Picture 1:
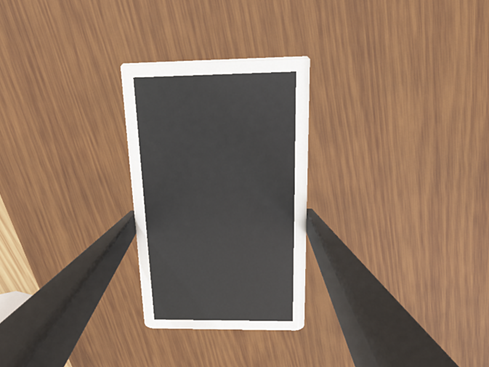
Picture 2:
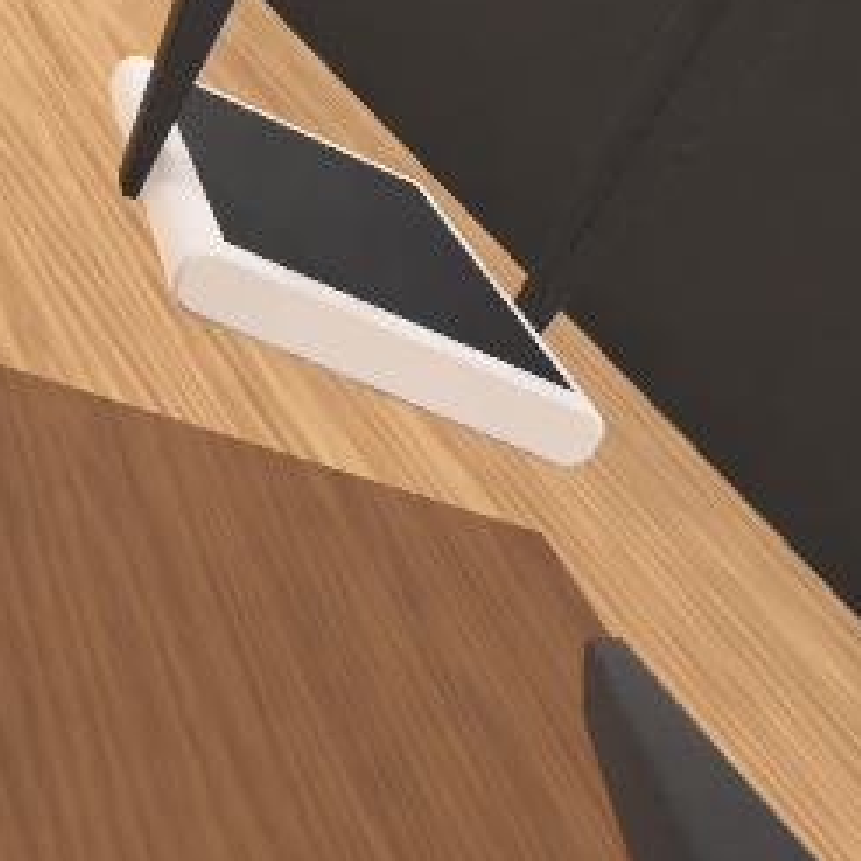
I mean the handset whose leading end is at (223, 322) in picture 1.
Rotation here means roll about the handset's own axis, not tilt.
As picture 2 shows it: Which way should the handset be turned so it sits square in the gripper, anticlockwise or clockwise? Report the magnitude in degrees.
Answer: 0 degrees
